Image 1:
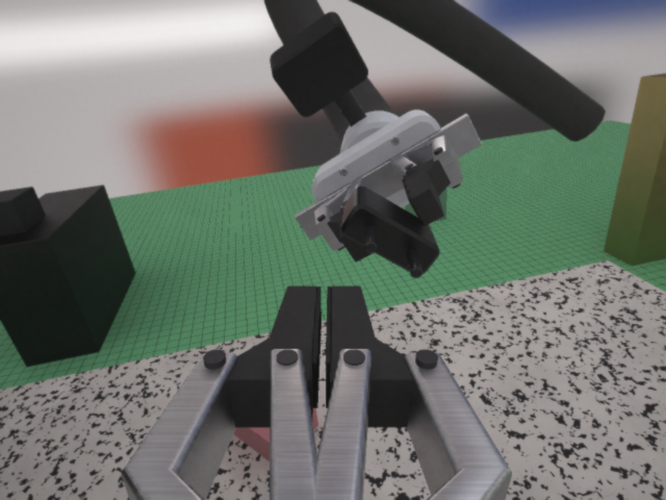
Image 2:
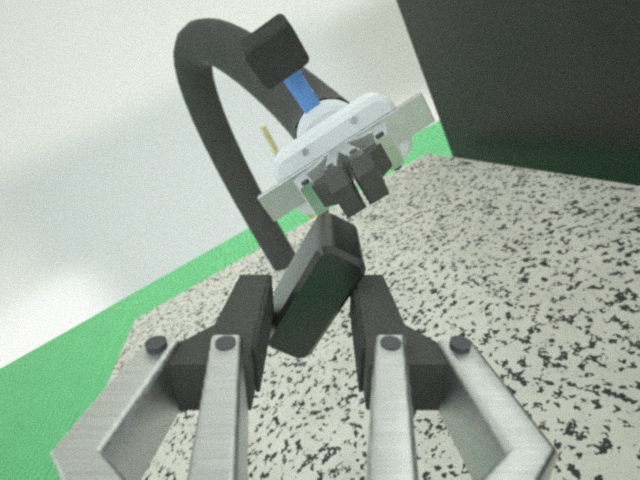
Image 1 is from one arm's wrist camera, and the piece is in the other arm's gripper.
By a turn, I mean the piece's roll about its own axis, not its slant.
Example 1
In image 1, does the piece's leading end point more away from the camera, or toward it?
toward
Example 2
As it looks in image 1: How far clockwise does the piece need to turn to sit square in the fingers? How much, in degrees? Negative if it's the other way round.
28
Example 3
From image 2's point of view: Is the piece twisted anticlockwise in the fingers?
no
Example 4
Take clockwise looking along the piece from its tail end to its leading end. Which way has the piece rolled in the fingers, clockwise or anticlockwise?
clockwise
